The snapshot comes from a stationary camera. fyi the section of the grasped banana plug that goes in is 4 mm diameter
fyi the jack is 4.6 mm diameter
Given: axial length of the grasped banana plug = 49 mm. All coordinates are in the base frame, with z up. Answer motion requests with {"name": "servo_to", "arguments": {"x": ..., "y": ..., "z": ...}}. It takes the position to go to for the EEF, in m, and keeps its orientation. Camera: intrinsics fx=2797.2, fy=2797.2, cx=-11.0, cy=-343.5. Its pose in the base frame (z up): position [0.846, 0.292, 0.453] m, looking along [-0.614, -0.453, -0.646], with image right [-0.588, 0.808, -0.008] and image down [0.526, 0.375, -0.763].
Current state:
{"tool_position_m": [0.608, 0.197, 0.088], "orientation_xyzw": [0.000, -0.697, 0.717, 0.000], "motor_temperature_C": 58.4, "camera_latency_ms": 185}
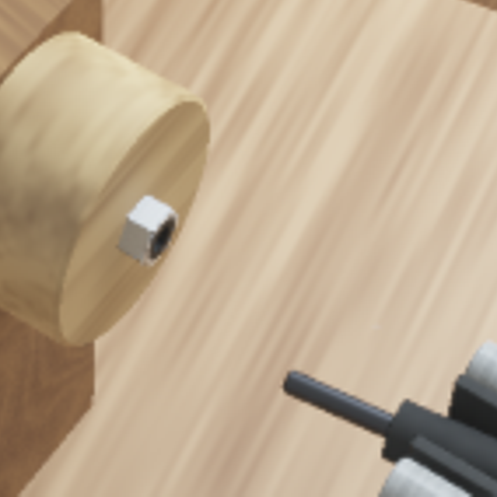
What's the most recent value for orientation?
[0.000, -0.697, 0.717, 0.000]
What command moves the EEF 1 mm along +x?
{"name": "servo_to", "arguments": {"x": 0.609, "y": 0.197, "z": 0.088}}
